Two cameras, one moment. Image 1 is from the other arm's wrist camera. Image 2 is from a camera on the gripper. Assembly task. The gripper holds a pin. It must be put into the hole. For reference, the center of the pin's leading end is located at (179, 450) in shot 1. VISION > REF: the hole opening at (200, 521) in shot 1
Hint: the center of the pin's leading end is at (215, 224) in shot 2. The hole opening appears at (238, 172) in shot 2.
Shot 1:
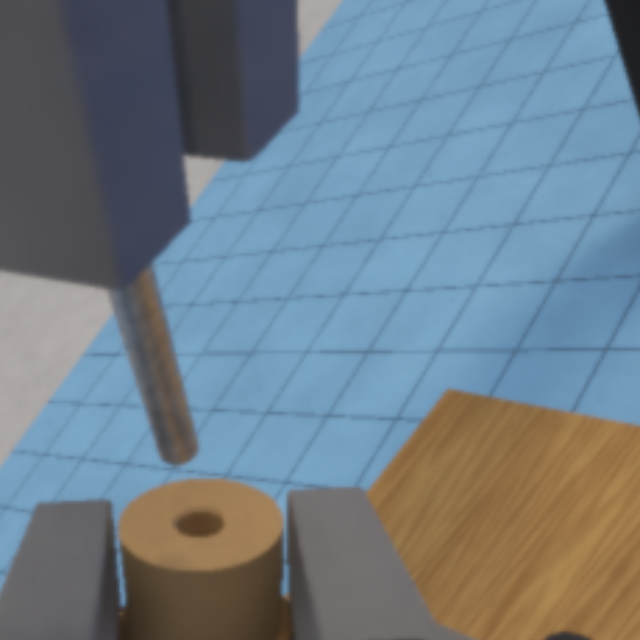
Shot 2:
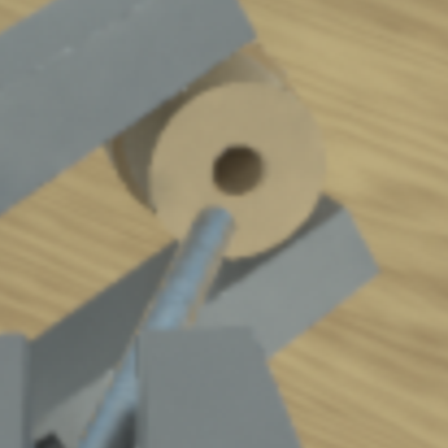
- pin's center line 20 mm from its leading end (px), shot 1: (142, 320)
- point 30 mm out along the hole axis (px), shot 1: (187, 267)
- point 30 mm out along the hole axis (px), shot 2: (320, 274)
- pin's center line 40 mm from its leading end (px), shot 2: (109, 439)
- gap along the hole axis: 12.6 mm
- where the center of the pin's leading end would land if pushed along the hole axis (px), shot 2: (187, 184)
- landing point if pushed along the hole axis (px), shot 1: (185, 548)
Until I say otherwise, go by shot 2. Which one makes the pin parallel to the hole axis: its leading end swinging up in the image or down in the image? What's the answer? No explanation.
down
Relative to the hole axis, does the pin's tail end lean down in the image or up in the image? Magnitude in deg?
down, 7 degrees
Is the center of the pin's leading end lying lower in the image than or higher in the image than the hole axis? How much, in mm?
lower, 1.1 mm
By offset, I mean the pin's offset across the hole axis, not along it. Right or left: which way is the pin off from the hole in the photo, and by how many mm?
Left, 5.4 mm
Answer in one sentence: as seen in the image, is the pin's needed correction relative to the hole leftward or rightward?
Its needed correction is rightward.
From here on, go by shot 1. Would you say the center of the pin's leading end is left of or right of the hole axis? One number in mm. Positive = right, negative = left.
-1.9
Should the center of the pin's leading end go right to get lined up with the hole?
yes
